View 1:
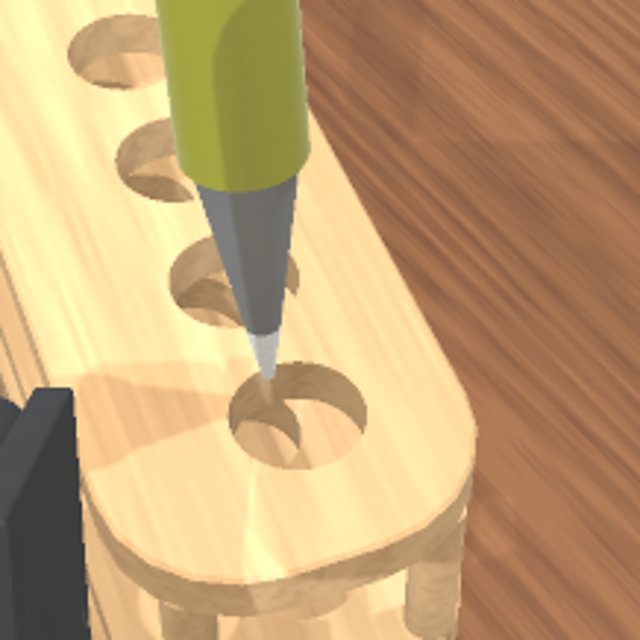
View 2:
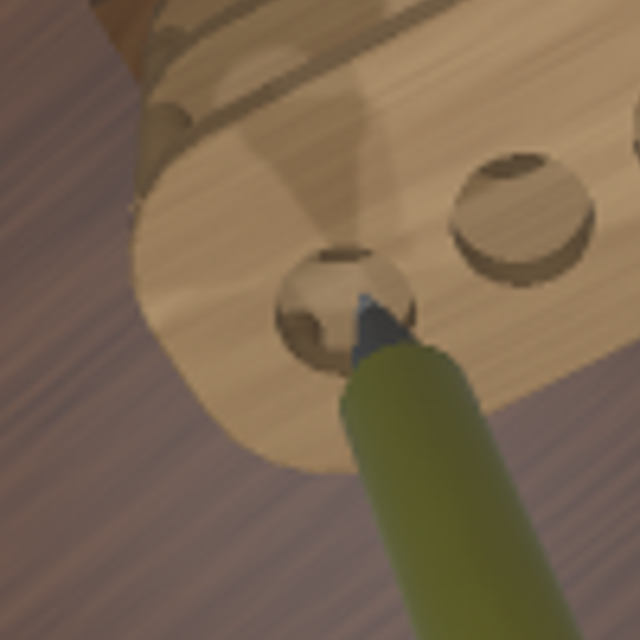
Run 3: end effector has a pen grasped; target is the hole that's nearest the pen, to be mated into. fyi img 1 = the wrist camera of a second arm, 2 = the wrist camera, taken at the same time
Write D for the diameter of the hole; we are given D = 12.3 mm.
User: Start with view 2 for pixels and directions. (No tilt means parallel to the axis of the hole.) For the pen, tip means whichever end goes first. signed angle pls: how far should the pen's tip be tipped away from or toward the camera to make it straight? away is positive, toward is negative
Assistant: -4°
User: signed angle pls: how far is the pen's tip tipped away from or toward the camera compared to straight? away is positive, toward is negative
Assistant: +4°
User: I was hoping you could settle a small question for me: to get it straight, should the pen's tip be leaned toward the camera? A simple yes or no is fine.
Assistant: Yes
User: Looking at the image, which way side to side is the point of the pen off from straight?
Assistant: Left
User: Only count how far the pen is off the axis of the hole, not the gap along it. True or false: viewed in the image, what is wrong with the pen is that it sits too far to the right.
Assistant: True
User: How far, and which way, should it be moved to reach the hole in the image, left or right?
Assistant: 1.7 mm left
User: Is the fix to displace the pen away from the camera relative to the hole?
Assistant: Yes
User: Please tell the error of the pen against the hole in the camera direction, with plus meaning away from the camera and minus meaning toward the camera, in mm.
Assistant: -2.7 mm
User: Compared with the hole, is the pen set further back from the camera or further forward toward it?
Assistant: Further forward
